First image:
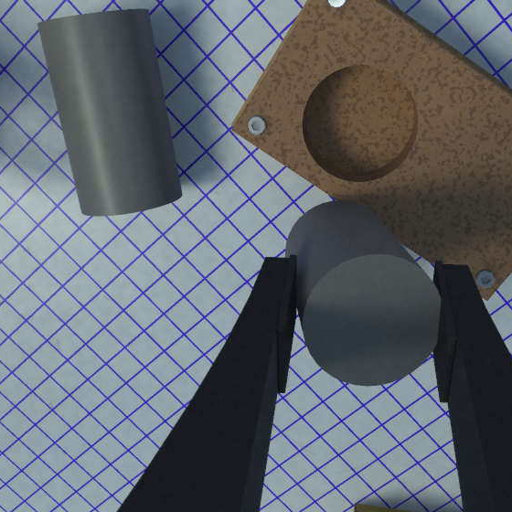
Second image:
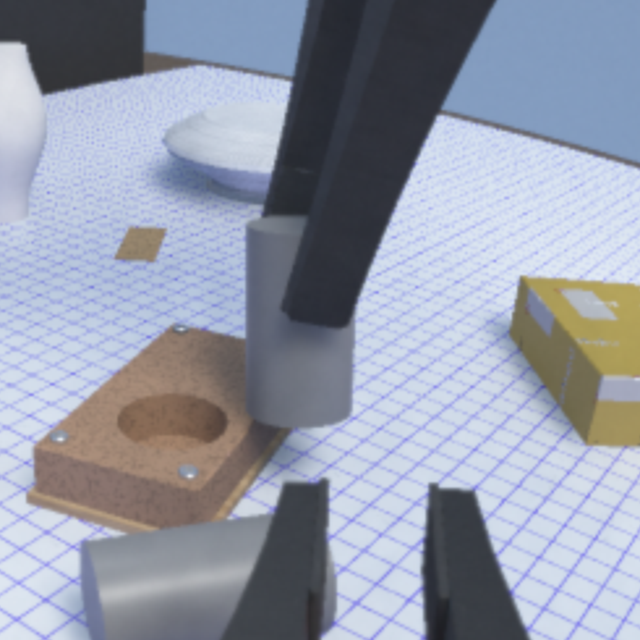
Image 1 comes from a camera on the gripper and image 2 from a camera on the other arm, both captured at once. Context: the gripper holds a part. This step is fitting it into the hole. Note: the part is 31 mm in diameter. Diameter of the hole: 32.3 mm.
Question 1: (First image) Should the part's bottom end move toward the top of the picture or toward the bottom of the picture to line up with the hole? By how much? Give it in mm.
Up, 36.1 mm

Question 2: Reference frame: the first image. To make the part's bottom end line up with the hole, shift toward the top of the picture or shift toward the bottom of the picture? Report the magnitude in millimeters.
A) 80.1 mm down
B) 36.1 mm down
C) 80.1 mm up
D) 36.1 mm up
D

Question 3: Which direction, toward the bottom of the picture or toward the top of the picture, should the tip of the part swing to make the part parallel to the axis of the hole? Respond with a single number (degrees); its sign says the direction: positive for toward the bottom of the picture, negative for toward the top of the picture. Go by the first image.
-1

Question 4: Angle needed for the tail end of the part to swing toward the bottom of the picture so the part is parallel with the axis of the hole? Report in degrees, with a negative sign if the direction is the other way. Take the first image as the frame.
1
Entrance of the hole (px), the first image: [359, 125]
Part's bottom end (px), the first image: [337, 252]
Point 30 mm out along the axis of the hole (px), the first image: [360, 141]
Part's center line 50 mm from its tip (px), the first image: [369, 315]
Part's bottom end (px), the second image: [298, 409]
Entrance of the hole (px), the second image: [172, 420]
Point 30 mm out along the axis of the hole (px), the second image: [174, 326]
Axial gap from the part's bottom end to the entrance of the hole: 4.8 mm
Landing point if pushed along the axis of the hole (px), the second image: [297, 423]
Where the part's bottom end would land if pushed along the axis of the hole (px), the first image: [338, 247]
